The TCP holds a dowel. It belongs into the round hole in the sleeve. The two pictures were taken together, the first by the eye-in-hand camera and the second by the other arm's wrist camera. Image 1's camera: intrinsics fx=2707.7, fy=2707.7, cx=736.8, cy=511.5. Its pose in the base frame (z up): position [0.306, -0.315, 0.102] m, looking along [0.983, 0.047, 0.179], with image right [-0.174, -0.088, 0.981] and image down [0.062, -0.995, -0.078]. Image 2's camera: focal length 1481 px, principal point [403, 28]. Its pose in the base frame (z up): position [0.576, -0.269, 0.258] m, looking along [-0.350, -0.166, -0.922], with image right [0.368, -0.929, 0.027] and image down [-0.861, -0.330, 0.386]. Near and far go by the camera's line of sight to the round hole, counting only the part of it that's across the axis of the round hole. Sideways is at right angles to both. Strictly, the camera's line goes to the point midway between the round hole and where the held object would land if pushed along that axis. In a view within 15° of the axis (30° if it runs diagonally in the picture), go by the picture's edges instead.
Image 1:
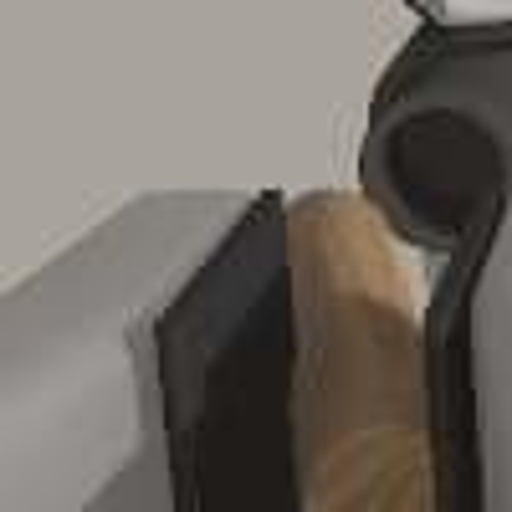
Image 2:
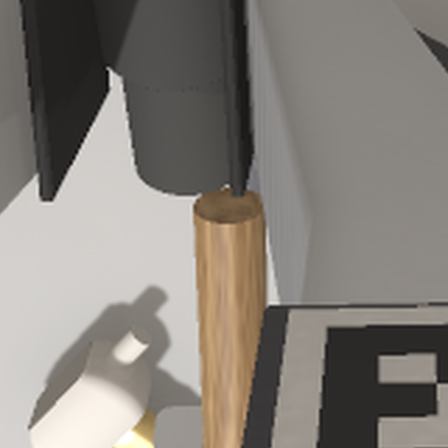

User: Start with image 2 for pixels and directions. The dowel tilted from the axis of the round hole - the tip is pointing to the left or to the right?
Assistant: right
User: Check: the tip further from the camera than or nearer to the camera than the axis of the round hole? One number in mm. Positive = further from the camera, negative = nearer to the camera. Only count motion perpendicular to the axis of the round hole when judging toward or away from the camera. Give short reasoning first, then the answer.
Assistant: Image 2: tip at [229, 205], round hole at [193, 160]
Image 1: tip at [330, 247], round hole at [440, 172]
Let g be the gap along the axis, d the offset away from image 2's camera, and s the offset to the right in image 2
s ≈ 3.4 mm
In image 2 it looks 5.6 mm out along the axis: 0.77 g - 0.63 d + 0.01 s = 5.6
In image 1 it looks -4.1 mm across the axis (right is positive): -0.93 d + 0.38 s = -4.1
Solving: g = 12.0 mm, d = 5.8 mm
=> 5.8
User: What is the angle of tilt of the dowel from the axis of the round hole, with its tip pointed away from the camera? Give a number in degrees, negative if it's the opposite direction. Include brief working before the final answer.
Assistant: Tip at [229, 205]
30 mm back along its center line: [236, 419]
If it were straight, that would be at [248, 384]
The difference has a component of 36.4 px nearer to the camera
At about 6.23 px/mm, that's 36.4 / 6.23 = 5.8 mm
Its tail end leans asin(5.8 / 30) = 11° that way, so its tip points further from the camera
=> 11
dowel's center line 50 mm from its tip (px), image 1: [375, 443]
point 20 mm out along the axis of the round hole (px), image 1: [404, 239]
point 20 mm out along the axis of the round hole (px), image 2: [209, 295]
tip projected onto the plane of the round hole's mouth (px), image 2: [220, 122]
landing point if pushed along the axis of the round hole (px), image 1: [357, 206]
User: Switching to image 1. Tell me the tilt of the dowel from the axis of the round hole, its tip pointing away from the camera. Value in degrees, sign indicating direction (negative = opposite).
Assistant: 8
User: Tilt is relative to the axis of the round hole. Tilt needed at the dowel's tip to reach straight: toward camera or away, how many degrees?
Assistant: Toward, 8°
